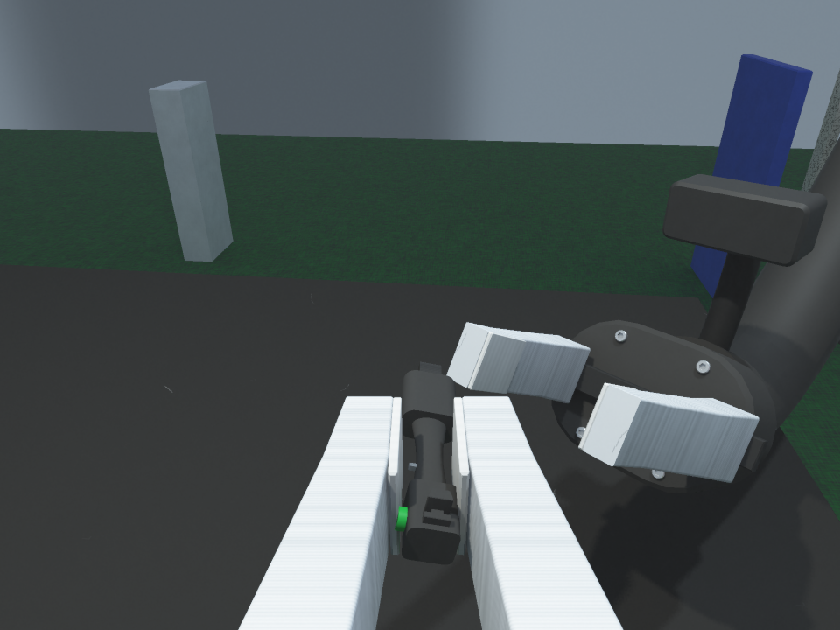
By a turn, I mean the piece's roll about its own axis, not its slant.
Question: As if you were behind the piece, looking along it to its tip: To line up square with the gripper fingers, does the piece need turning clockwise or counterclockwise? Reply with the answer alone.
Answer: counterclockwise
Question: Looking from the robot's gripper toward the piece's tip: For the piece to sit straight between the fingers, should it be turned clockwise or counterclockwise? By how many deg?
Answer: counterclockwise, 12 degrees
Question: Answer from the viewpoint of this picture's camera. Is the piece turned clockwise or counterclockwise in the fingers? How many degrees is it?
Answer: clockwise, 12 degrees
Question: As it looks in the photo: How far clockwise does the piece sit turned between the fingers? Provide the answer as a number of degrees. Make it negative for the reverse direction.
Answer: 12
